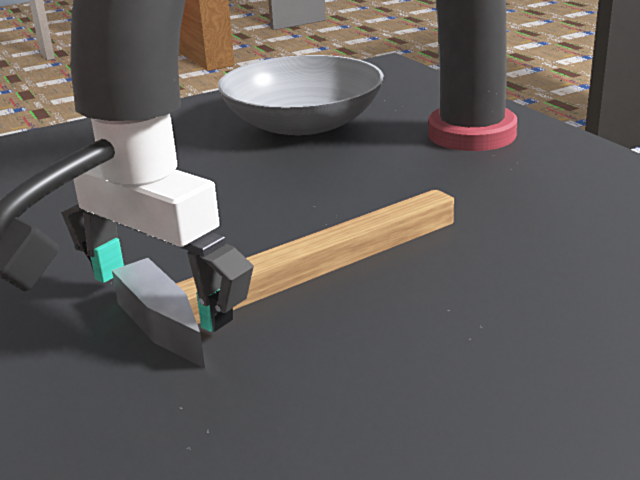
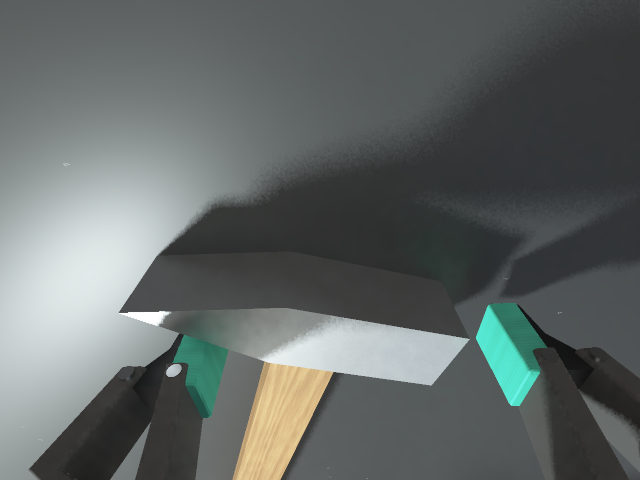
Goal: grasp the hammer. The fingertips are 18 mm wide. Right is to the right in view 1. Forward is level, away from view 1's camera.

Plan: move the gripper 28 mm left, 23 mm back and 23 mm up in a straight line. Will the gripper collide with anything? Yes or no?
Yes
